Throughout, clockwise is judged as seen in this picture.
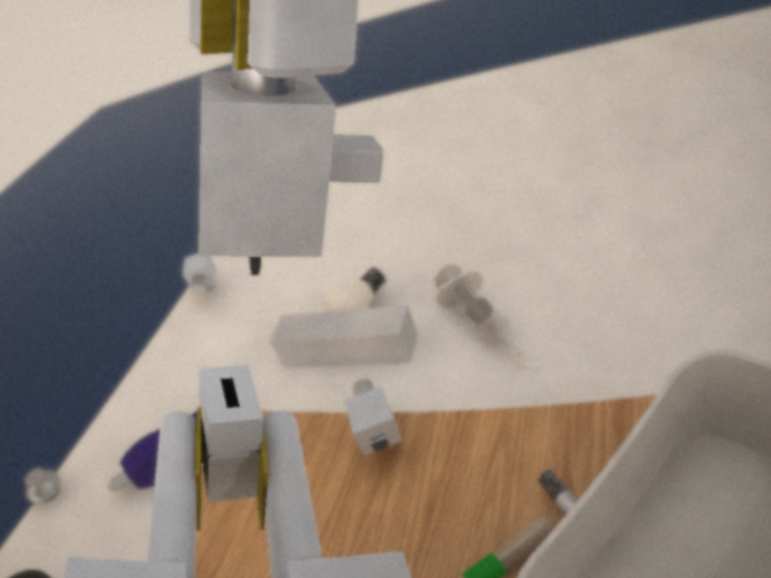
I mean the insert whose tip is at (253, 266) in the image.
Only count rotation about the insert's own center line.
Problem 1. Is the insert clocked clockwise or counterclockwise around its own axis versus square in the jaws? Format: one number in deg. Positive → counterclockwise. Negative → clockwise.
-25

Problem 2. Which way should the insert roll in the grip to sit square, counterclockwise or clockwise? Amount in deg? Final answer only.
25° counterclockwise
